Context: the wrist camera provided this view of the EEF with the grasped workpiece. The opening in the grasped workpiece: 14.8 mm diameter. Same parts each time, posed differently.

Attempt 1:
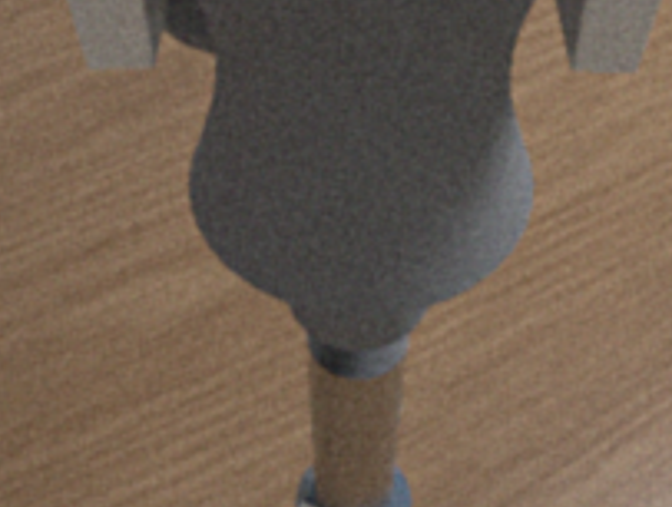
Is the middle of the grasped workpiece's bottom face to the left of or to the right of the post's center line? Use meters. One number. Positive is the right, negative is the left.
0.000

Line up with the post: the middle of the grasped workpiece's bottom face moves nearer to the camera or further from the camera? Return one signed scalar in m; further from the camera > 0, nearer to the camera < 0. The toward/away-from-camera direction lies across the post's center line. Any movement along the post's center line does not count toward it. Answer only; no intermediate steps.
0.000

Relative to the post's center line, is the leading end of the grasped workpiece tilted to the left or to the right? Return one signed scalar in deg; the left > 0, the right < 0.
0
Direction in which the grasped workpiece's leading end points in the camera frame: [0.00, 0.60, 0.80]

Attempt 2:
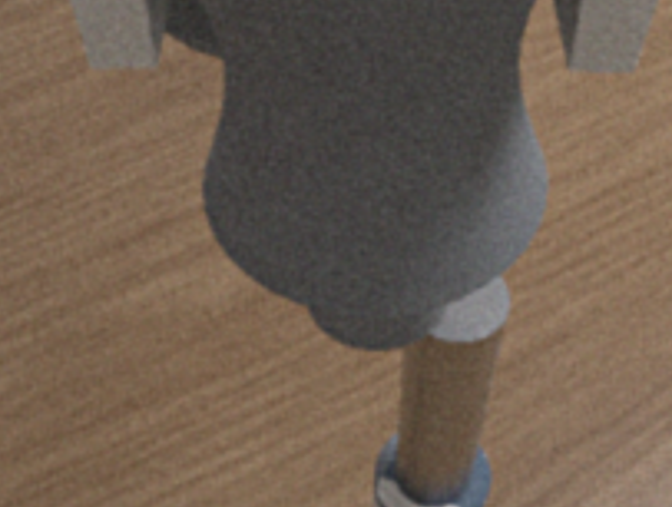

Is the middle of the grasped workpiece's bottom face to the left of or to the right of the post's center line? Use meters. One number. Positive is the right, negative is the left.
-0.011

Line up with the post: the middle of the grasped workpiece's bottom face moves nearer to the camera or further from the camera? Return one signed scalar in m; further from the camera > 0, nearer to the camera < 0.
0.004

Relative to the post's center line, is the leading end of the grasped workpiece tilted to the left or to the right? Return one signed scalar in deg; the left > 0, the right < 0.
-2
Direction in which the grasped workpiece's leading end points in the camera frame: [0.04, 0.61, 0.80]

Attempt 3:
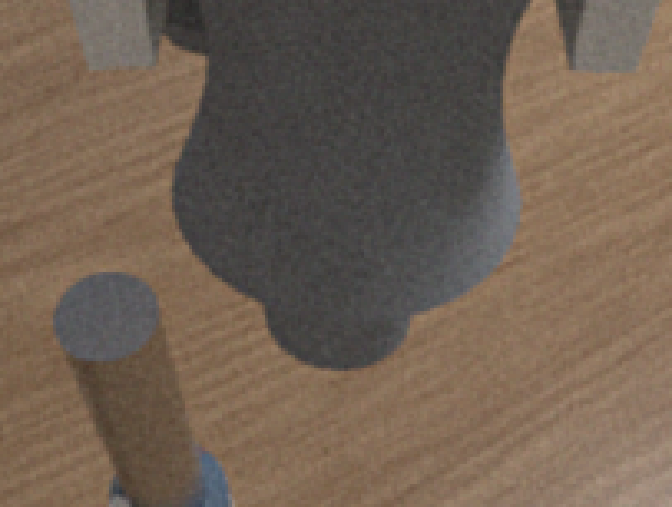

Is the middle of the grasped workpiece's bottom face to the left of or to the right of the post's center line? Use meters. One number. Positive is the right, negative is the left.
0.029

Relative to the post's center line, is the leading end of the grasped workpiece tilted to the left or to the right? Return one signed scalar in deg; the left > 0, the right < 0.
4
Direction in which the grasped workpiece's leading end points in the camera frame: [-0.05, 0.66, 0.75]

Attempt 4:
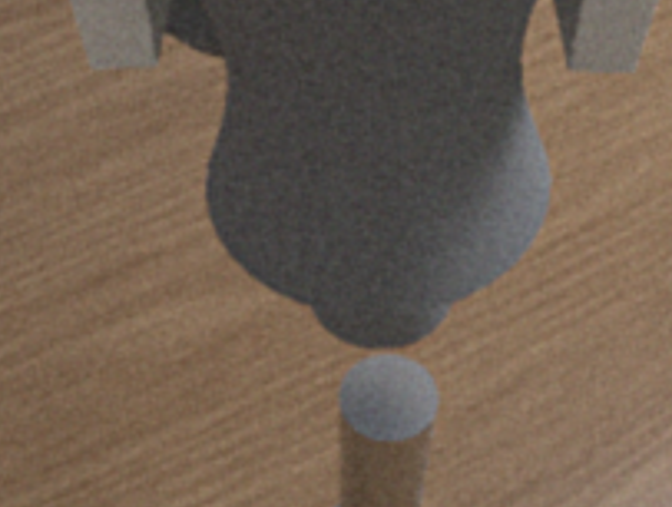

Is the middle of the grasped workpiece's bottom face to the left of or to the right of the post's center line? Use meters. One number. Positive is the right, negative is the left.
-0.002

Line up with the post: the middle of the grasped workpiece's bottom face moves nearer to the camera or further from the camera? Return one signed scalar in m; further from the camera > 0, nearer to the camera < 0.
-0.005

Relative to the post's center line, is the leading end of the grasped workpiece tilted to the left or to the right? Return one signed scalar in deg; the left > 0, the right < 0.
-3
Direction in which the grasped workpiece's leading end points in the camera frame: [0.05, 0.60, 0.80]

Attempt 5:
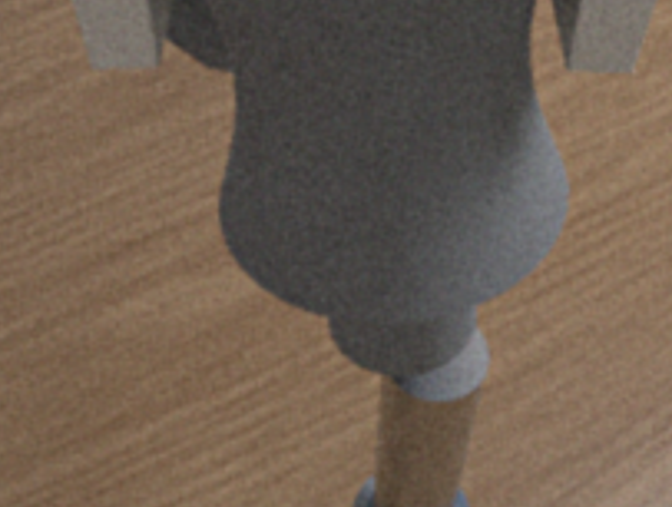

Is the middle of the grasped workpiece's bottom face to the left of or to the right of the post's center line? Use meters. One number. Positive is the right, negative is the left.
-0.005

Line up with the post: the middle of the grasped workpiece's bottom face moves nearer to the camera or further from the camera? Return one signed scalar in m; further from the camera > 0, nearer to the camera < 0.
0.000

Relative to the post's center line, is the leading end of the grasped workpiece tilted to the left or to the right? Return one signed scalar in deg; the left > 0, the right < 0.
-6
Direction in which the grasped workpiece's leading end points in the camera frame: [0.09, 0.68, 0.73]

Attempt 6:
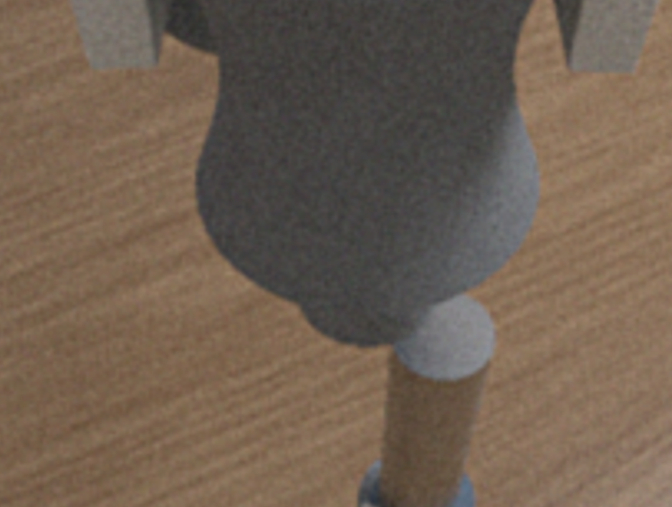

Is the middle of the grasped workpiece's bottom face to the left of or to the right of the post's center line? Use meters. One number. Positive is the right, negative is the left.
-0.010

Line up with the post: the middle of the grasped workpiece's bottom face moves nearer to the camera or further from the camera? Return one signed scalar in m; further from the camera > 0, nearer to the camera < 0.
-0.002

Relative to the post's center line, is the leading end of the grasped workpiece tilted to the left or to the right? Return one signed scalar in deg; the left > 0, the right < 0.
-1
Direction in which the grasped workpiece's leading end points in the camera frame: [0.02, 0.59, 0.80]

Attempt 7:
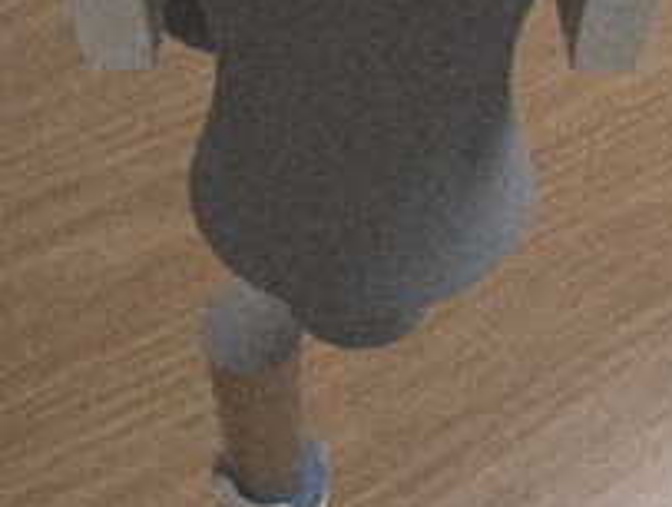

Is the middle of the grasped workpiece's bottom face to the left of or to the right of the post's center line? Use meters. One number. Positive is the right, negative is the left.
0.014

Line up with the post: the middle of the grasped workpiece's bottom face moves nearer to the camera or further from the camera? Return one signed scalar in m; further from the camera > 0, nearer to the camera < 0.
0.001

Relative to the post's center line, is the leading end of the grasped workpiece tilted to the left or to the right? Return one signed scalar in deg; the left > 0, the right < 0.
-1
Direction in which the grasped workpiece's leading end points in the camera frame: [0.00, 0.60, 0.80]

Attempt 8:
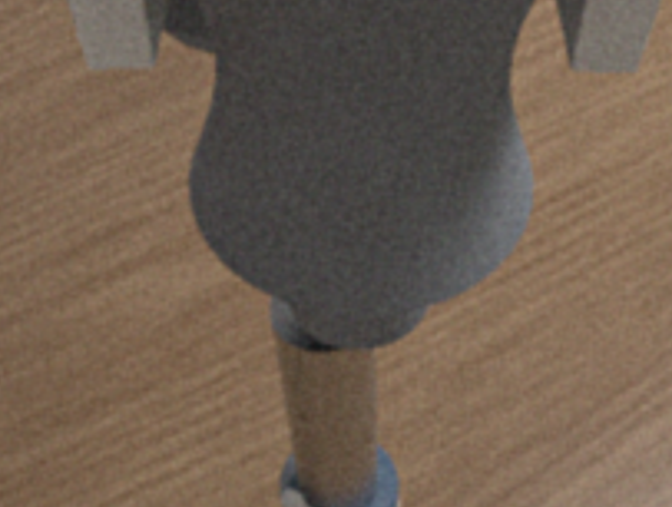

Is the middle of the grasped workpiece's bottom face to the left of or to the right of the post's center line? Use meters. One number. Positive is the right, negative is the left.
0.005

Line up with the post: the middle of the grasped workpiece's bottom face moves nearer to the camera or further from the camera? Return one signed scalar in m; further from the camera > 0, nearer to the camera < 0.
0.000

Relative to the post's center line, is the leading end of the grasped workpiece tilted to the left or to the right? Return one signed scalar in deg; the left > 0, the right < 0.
2
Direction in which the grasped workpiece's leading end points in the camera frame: [0.00, 0.60, 0.80]
